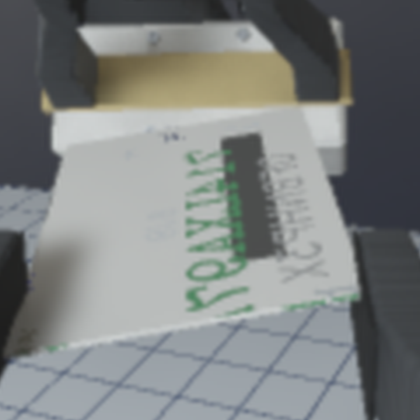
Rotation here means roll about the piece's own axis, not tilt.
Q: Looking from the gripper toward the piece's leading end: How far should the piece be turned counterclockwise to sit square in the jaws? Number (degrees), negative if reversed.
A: -8
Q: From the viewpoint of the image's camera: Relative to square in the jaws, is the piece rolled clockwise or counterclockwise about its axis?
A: Counterclockwise
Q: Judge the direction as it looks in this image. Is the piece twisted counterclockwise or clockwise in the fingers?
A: Counterclockwise
